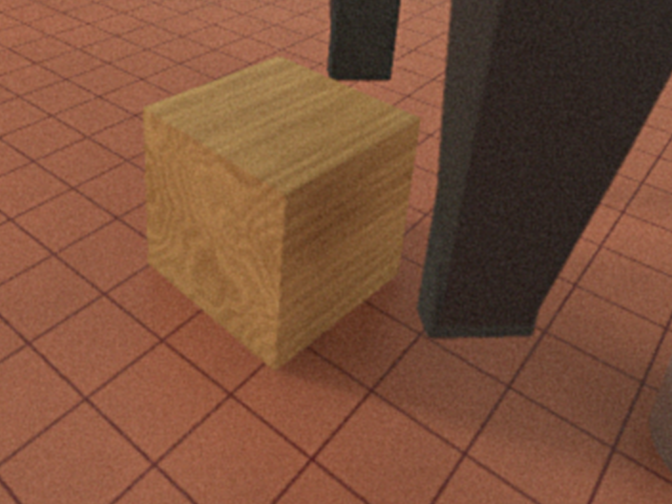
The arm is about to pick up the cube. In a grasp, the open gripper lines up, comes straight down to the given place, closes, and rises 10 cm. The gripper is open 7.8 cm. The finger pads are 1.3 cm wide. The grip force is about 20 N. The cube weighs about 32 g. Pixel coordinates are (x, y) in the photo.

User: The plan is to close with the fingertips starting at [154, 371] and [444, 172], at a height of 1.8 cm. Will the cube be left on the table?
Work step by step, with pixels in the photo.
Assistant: Way in: clear.
The fingers overlap it by 1.9 cm from their tips.
Width at the pads: 3.7 cm
Once gripped, the pads press on it head-on.
Weight: about 32 g
Center of mass: [277, 194], 1.7 cm horizontally from the middle of where it's gripped
The pads can hold that.
Answer: No
